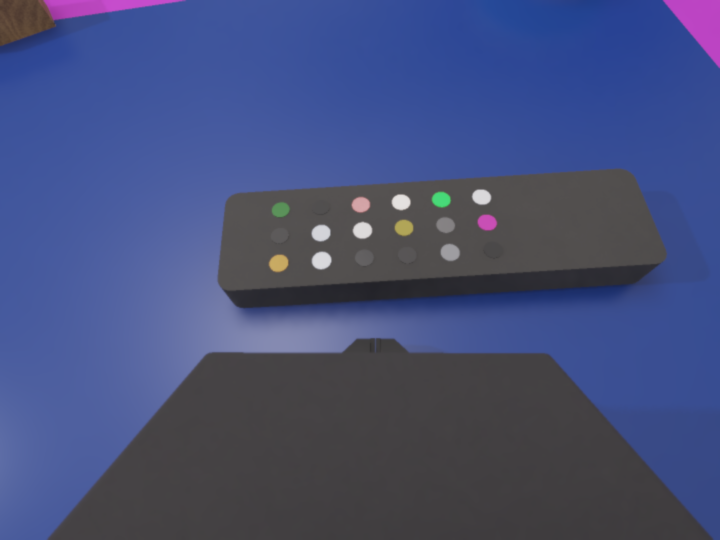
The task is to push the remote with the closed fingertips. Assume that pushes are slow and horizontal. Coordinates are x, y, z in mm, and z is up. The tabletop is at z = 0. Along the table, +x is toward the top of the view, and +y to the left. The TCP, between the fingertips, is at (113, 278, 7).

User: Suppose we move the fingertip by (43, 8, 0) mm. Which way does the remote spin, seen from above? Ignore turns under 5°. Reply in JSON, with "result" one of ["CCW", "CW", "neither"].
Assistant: {"result": "CW"}
